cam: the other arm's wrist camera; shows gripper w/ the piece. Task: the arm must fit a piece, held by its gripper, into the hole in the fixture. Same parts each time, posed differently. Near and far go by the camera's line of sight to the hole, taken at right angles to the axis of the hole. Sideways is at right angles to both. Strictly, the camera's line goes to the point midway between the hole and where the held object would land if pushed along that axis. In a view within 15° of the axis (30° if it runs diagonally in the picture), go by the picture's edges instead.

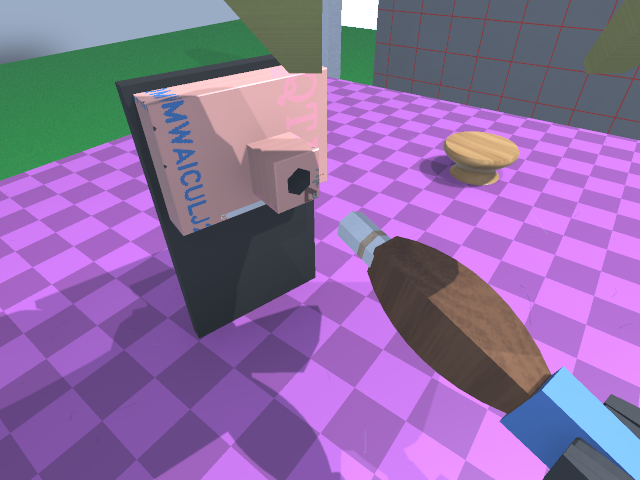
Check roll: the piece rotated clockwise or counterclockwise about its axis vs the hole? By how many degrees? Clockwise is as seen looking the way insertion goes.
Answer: 0.0 degrees

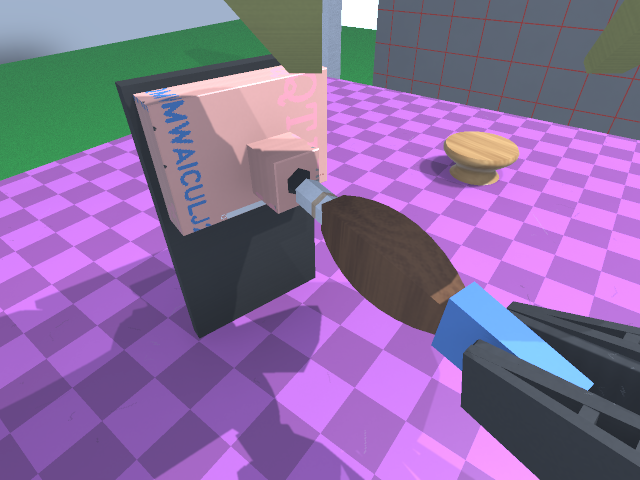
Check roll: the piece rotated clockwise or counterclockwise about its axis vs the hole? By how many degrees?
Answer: Counterclockwise, 1.1 degrees

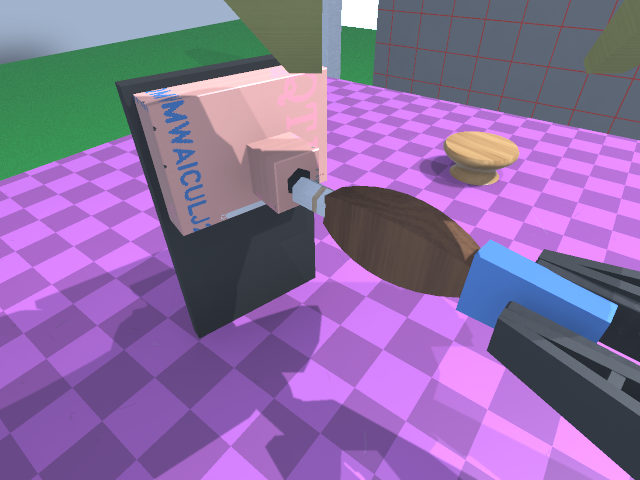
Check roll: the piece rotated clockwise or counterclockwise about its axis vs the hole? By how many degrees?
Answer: Clockwise, 3.7 degrees

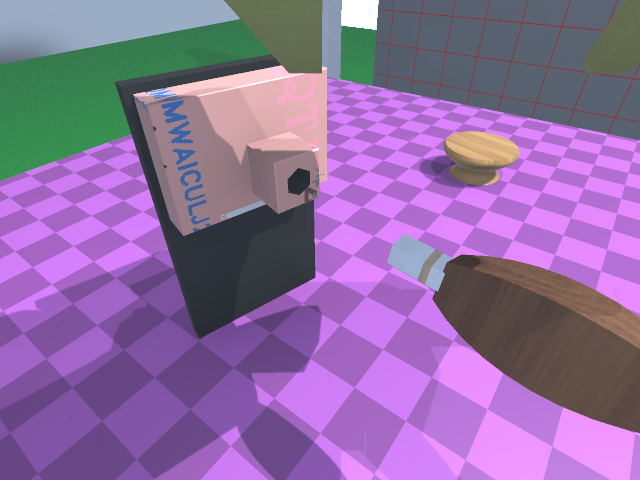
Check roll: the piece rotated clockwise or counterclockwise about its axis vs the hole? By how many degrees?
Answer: Clockwise, 17.2 degrees

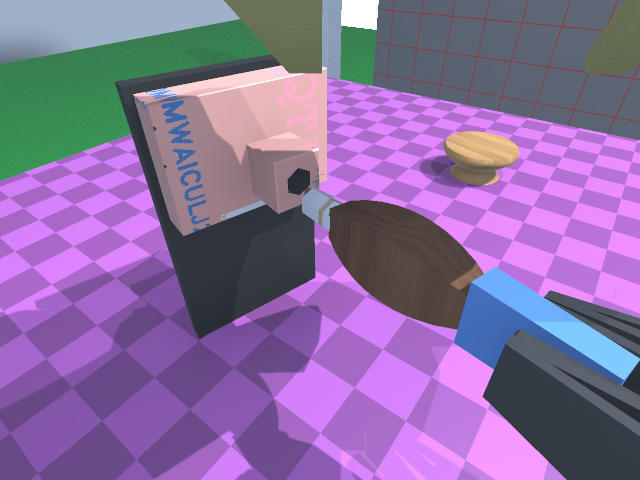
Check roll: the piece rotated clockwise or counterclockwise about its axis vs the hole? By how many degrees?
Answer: Clockwise, 3.3 degrees

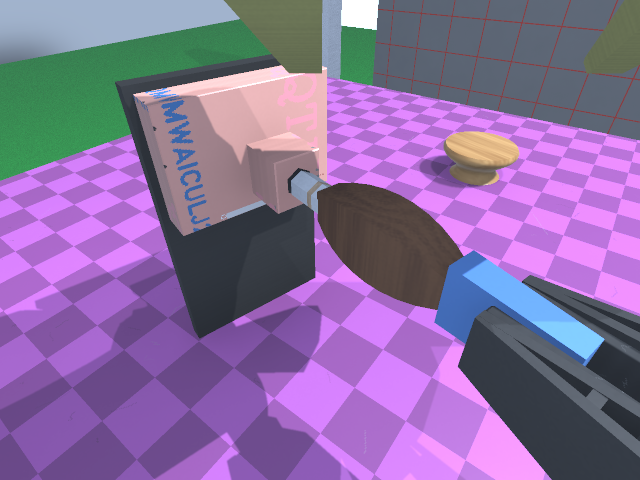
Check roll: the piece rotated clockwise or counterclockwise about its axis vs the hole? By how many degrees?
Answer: 0.0 degrees

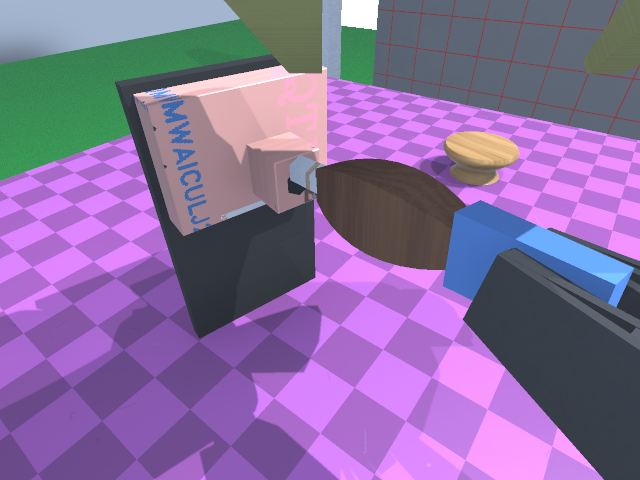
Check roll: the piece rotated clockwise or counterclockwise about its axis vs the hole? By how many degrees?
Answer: Clockwise, 3.7 degrees

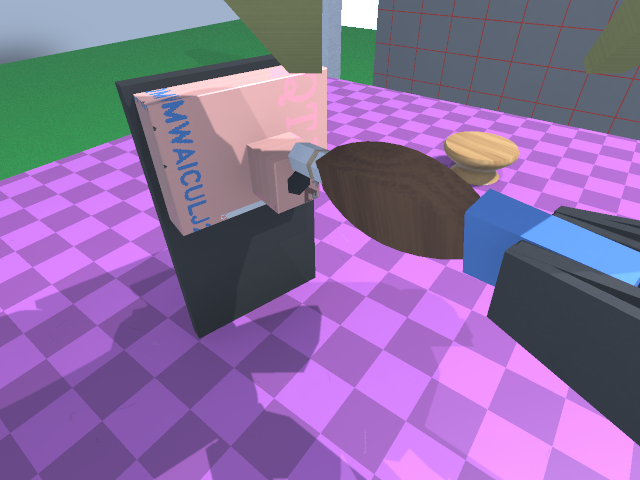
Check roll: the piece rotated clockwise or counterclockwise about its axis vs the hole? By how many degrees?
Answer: Counterclockwise, 13.6 degrees
